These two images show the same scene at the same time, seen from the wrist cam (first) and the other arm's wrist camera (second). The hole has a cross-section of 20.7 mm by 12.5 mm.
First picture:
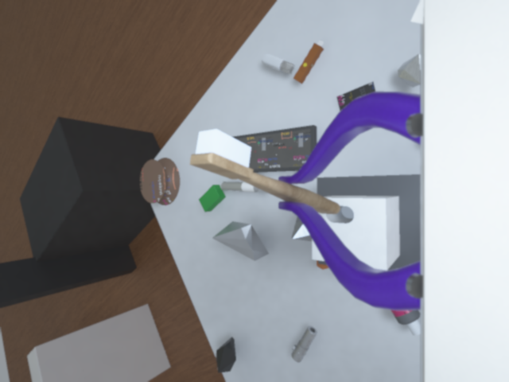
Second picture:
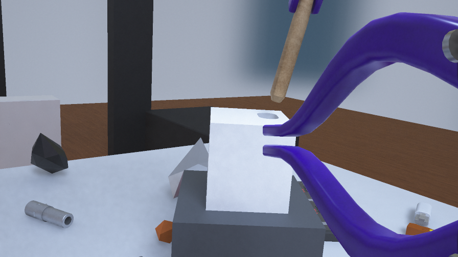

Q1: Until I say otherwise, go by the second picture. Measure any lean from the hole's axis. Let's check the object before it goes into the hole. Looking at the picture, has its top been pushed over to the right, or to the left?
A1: Right

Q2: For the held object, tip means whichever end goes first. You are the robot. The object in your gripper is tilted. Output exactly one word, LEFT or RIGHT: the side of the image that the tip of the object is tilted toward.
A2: LEFT

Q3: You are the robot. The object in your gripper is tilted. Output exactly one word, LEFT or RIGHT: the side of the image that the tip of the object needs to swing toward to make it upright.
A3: RIGHT

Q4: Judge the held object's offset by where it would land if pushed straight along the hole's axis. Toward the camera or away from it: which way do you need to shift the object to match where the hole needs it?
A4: Toward

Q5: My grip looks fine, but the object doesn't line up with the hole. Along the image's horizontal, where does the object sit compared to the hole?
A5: To the right of it.

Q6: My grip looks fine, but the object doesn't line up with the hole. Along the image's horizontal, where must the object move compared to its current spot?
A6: To the left of it.

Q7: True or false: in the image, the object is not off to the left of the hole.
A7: True

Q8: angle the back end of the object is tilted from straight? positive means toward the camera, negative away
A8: -2.3°

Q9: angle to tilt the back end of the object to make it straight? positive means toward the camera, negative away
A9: +2.3°
